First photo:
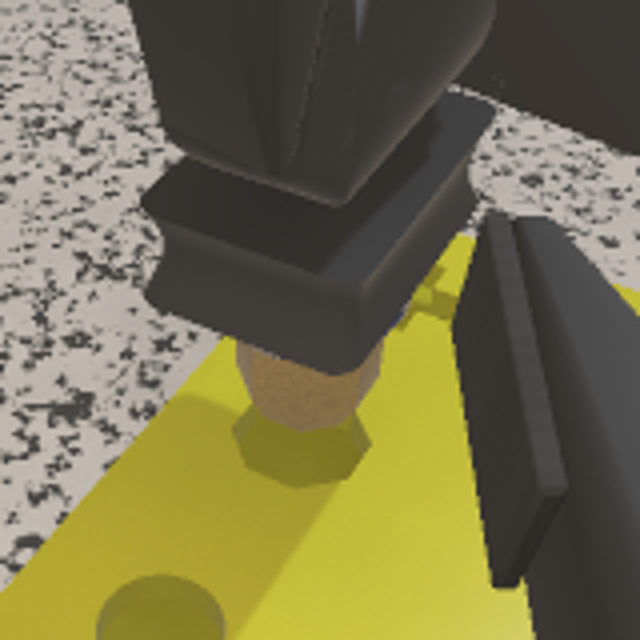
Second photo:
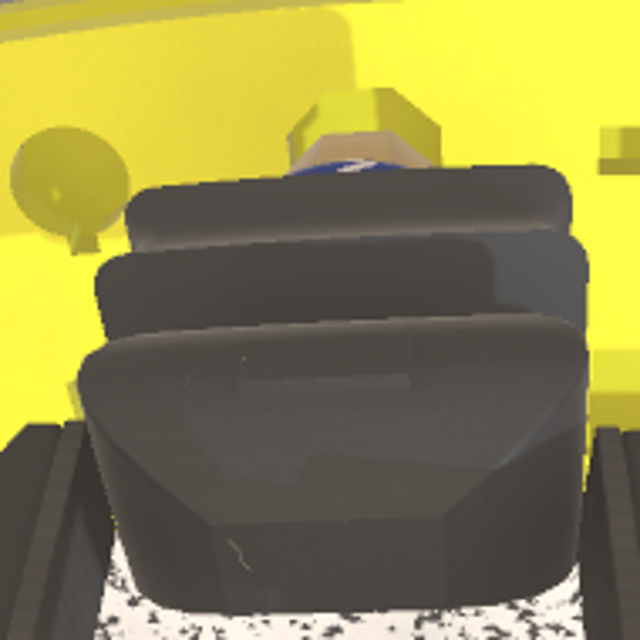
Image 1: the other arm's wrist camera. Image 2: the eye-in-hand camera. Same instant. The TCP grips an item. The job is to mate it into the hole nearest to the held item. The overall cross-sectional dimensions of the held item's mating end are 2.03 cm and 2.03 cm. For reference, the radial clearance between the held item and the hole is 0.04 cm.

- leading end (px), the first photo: [304, 393]
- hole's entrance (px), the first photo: [300, 436]
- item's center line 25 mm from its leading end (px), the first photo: [316, 267]
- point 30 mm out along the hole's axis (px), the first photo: [314, 294]
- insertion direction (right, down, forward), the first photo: [0.02, 0.73, 0.68]
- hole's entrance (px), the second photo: [365, 158]
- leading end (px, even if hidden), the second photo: [364, 187]
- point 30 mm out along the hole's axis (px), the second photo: [354, 264]
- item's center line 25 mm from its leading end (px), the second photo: [355, 281]
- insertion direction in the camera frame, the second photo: [0.04, -0.70, 0.71]
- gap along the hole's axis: 9.4 mm
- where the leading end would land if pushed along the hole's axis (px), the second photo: [367, 157]
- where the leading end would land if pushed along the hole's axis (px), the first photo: [300, 435]
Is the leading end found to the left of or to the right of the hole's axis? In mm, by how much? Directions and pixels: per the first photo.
0.0 mm
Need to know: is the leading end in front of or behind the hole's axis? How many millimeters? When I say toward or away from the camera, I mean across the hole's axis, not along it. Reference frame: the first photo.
0.3 mm behind
